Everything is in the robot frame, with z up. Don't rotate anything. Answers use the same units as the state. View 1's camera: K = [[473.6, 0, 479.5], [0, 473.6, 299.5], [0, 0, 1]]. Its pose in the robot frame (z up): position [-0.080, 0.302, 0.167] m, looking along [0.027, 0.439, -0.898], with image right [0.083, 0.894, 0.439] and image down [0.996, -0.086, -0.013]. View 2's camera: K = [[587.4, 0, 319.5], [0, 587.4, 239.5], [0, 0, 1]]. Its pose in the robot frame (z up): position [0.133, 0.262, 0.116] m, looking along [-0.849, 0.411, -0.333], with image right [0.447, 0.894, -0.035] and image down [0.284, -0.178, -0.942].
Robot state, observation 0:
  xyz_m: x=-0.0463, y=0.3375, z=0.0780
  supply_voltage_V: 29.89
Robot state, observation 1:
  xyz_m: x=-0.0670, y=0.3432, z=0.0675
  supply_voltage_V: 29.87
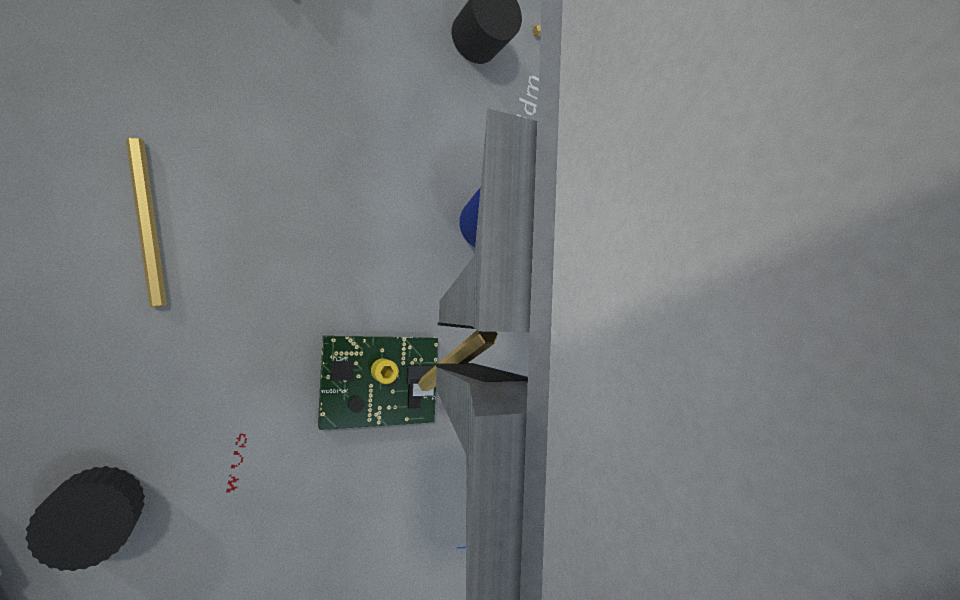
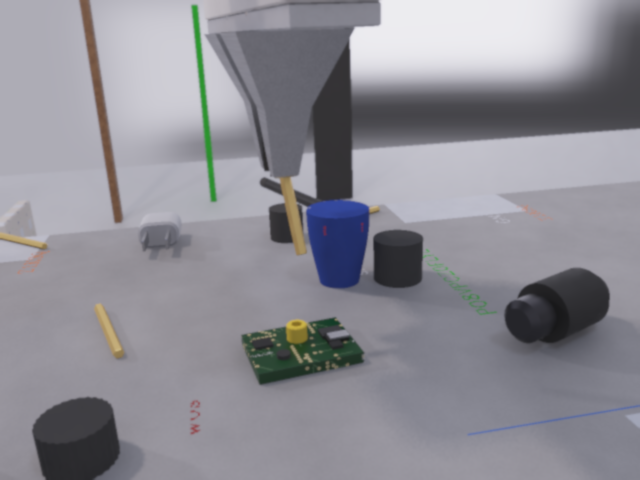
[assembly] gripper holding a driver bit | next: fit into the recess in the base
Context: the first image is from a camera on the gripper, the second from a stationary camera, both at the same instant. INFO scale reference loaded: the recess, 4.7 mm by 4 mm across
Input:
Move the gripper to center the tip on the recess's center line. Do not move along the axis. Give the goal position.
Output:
x=-0.0675, y=0.3397, z=0.0675
